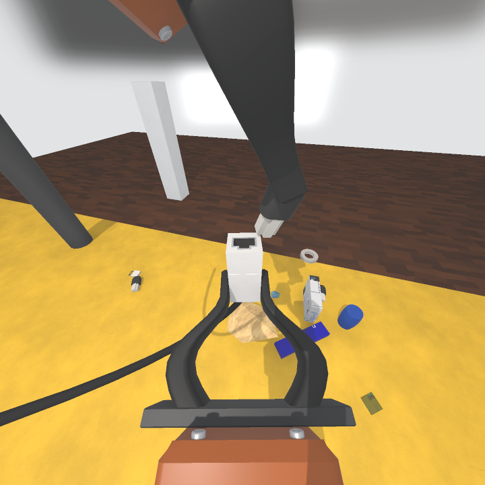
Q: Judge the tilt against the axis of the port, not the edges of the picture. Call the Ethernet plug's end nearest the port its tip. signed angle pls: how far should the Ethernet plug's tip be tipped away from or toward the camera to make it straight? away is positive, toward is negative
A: -15°
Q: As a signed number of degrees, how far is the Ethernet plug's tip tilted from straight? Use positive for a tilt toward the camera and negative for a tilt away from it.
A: -15°
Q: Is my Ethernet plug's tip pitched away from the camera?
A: Yes.
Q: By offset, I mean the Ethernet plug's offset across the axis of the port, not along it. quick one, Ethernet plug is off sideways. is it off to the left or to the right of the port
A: to the right
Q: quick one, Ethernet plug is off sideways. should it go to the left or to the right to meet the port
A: to the left
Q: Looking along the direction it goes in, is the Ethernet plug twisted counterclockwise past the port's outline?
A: Yes.
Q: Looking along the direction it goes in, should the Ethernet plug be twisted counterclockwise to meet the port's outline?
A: No.
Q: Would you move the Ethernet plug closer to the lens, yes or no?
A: Yes
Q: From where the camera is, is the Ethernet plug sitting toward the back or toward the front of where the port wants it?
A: back
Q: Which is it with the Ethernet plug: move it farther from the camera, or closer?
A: Move it closer to the camera, 8.7 mm.
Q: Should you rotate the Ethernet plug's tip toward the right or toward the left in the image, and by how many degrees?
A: Toward the right, 17°
